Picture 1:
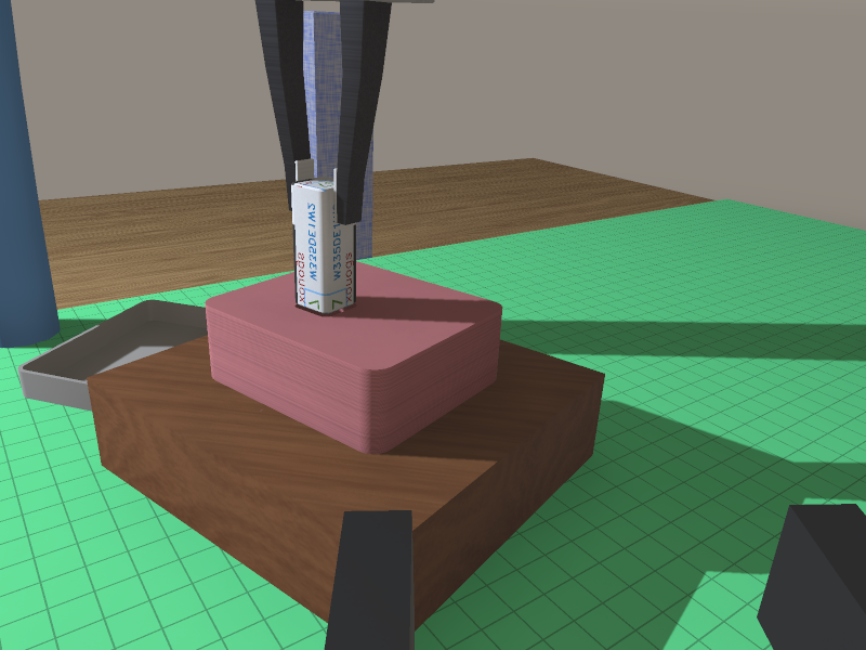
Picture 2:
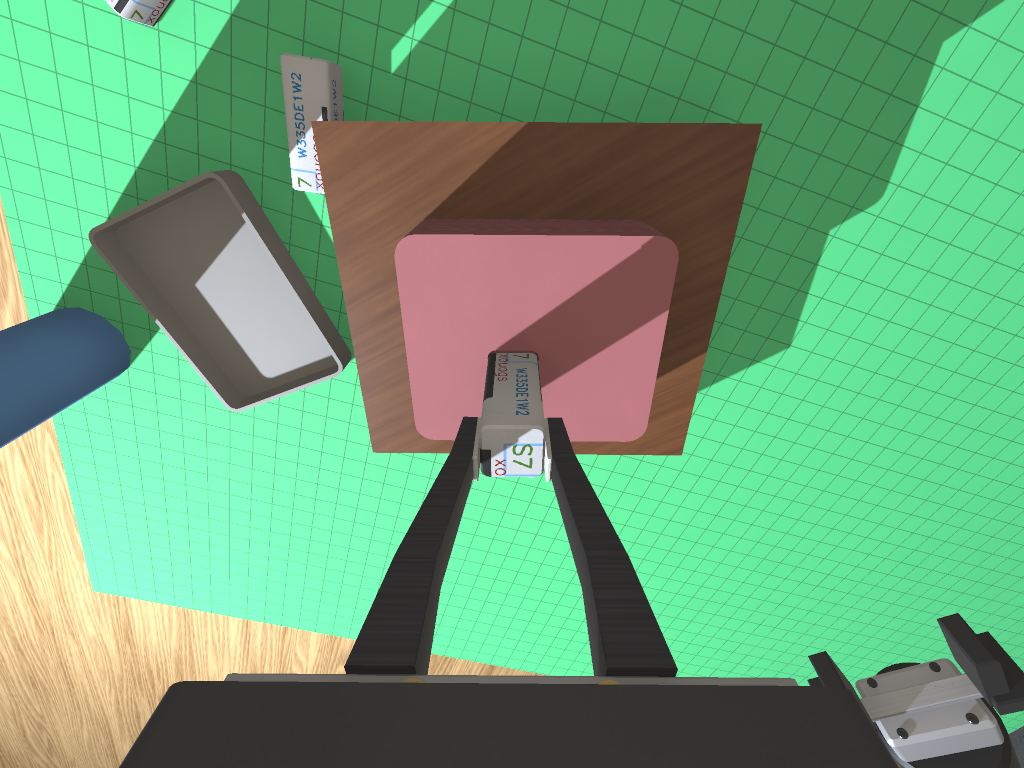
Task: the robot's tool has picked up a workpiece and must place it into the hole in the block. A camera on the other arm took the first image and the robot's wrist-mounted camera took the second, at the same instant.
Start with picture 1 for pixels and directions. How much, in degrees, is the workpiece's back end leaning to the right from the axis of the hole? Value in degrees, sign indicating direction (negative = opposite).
0

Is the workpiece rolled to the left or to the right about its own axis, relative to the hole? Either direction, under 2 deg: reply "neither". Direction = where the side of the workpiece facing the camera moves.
neither
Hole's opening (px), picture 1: [326, 305]
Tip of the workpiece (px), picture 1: [325, 303]
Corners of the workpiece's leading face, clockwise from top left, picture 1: [295, 303], [326, 292], [356, 302], [325, 314]
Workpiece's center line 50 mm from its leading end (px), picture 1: [324, 200]
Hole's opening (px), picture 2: [513, 373]
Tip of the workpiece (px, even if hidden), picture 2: [512, 374]
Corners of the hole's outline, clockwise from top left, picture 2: [487, 350], [539, 350], [537, 394], [488, 394]
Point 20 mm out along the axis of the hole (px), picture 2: [512, 395]
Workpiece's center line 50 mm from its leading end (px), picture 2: [512, 439]
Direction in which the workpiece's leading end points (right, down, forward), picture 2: [0.01, -0.49, 0.87]
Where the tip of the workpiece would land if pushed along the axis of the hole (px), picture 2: [512, 373]
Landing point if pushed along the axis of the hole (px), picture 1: [325, 305]
